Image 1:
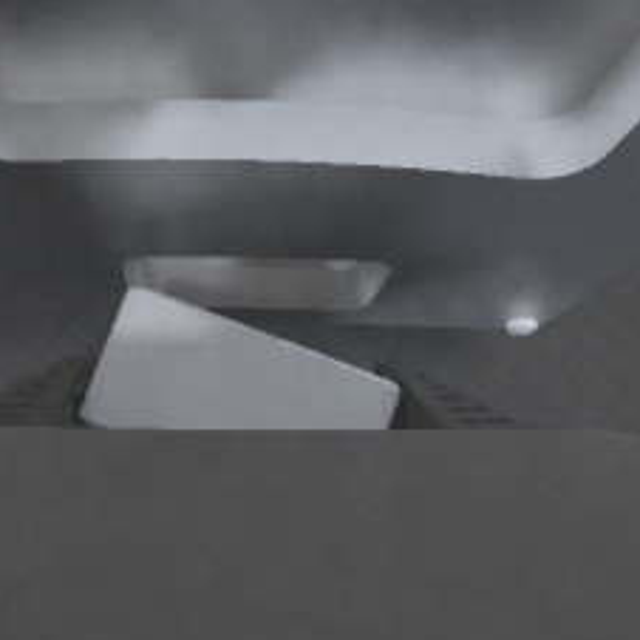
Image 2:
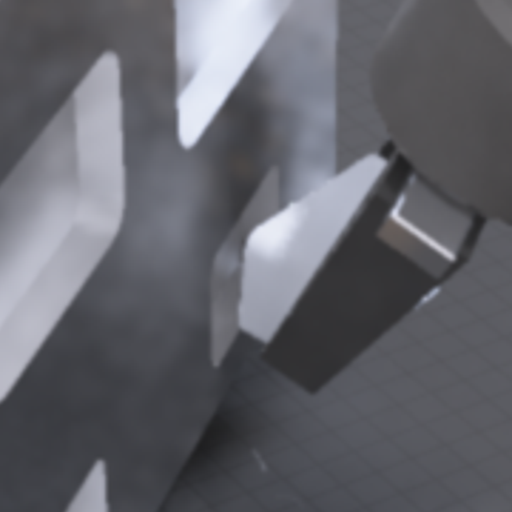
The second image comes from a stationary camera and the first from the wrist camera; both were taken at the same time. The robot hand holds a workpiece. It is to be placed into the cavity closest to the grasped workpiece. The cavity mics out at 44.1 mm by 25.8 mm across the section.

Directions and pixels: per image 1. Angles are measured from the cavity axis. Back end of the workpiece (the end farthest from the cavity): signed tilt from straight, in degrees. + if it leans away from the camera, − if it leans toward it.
5°
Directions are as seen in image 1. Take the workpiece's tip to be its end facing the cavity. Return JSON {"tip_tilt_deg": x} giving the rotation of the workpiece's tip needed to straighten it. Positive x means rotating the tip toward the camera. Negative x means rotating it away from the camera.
{"tip_tilt_deg": -5}
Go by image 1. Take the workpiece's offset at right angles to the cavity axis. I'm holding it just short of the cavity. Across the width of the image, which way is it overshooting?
To the right.
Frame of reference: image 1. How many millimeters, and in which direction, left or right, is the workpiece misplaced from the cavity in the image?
1.1 mm, right
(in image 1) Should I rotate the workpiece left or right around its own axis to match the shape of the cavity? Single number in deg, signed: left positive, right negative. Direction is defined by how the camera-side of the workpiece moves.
-1
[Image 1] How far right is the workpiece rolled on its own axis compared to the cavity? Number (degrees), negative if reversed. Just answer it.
-1
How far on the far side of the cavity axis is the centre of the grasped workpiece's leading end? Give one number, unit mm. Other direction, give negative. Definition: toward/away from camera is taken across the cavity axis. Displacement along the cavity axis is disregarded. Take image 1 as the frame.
-7.8
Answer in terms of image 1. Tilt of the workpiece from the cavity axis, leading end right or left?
Right
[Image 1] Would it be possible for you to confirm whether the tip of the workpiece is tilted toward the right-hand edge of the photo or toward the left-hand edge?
It is tilted toward the right-hand edge.
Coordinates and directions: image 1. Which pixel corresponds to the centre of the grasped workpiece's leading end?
[262, 345]
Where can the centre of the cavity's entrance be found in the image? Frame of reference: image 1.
[255, 285]
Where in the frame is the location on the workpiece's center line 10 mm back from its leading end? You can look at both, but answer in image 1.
[240, 404]
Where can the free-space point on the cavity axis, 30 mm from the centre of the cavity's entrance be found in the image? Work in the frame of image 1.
[256, 460]
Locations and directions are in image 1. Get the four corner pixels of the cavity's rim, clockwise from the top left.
[119, 256], [399, 262], [363, 310], [133, 306]
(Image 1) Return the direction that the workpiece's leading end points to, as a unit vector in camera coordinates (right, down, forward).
[0.36, -0.93, 0.06]
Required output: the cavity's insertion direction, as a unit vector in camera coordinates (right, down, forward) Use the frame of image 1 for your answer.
[0.01, -0.98, 0.19]
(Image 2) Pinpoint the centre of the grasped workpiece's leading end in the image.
[306, 239]
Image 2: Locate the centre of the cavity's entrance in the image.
[246, 263]
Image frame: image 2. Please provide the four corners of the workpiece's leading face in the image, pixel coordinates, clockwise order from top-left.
[246, 235], [374, 151], [361, 243], [237, 330]
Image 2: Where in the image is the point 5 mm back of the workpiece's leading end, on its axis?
[326, 250]
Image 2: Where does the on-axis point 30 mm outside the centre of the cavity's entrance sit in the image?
[388, 288]
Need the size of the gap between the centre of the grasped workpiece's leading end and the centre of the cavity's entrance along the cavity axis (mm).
12.6 mm
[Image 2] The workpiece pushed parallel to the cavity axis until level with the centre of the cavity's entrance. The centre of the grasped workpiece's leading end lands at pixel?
[246, 229]
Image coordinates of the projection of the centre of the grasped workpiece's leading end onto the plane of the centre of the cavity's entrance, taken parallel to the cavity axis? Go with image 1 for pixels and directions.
[261, 269]
